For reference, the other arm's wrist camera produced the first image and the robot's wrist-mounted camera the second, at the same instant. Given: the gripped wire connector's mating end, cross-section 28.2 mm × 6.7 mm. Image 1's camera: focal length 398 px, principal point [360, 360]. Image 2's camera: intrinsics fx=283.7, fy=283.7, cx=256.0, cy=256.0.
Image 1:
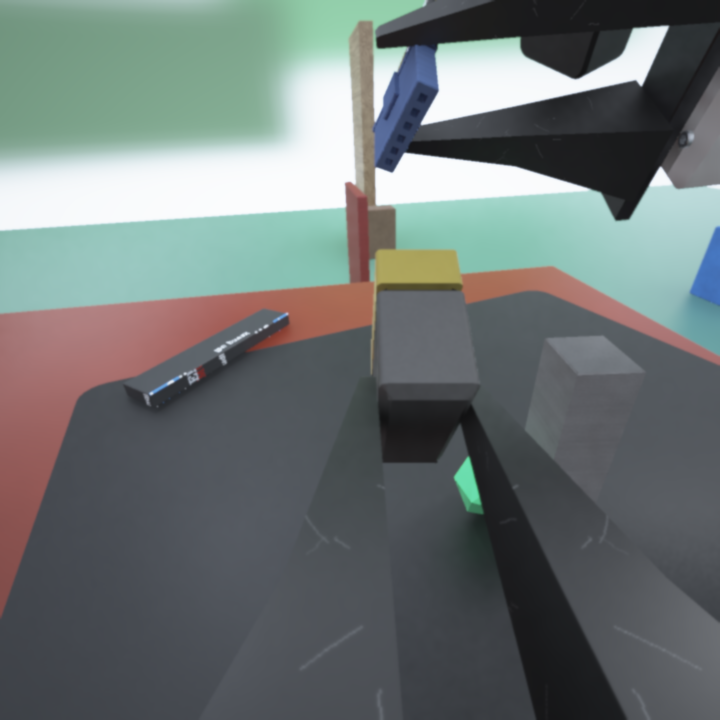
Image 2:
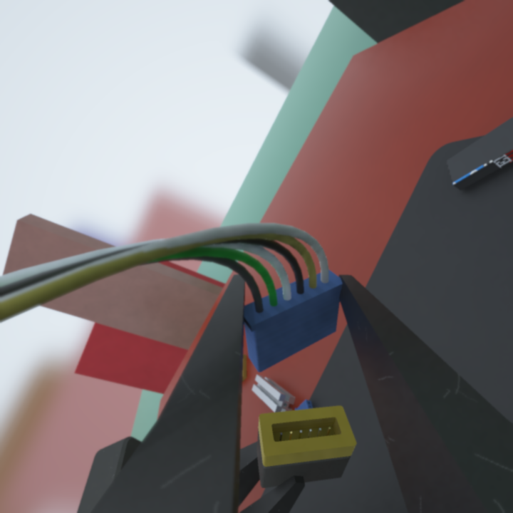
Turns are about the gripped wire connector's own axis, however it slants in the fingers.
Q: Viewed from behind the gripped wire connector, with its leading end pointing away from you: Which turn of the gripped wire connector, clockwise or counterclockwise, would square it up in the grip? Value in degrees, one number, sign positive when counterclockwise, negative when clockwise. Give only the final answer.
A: -28

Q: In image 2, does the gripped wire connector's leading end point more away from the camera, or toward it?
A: Away
